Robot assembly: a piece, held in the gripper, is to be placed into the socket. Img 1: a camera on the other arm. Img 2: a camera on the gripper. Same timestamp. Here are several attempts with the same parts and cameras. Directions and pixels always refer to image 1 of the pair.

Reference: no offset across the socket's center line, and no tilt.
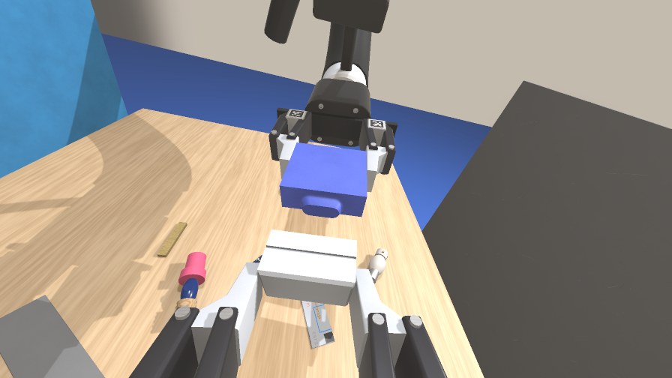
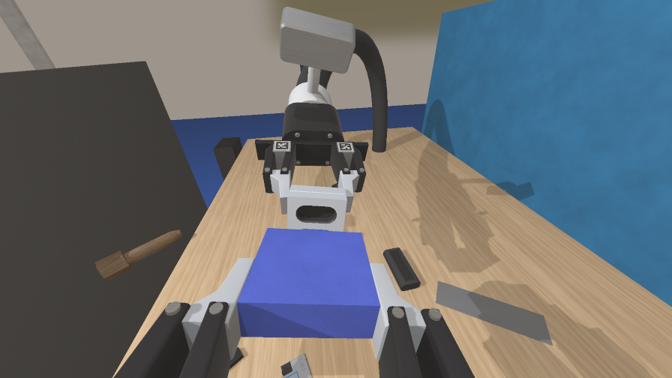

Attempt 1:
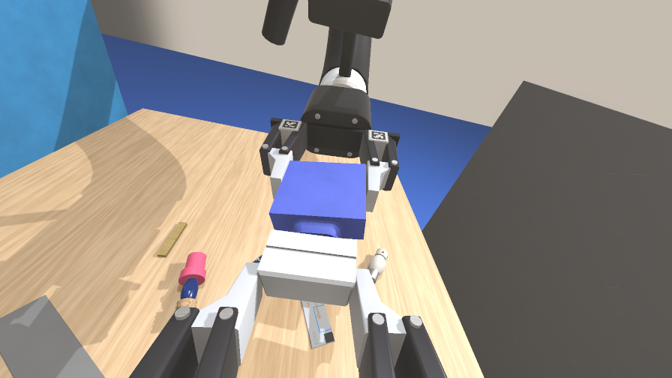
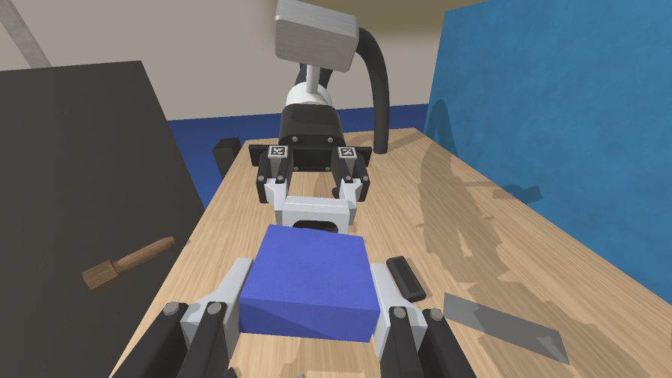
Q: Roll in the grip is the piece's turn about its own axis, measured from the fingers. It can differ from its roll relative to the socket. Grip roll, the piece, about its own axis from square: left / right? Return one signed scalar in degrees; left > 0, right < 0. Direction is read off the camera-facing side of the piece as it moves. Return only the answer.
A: 5.8

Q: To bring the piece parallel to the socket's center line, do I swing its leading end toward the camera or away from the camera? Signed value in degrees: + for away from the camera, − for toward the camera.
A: 0.0

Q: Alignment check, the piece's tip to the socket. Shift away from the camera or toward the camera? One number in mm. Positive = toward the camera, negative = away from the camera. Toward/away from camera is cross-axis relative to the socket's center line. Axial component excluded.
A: 0

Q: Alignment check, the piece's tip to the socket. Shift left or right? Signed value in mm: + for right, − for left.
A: 0

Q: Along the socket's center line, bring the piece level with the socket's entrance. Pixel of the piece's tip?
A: (313, 249)

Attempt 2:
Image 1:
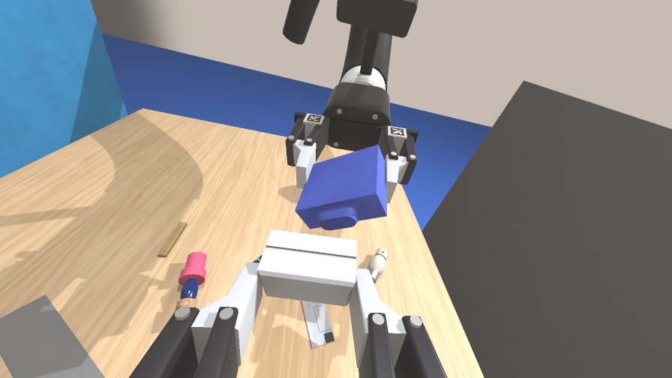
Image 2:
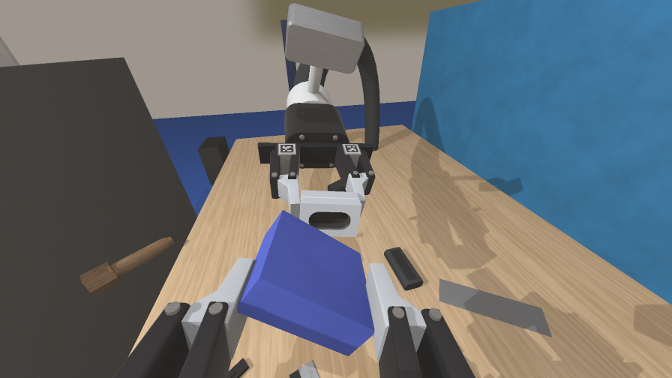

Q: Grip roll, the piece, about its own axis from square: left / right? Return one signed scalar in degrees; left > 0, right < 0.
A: 30.5

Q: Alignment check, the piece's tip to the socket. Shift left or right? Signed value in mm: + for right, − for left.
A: -12

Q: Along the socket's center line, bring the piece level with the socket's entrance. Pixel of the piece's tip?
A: (334, 251)
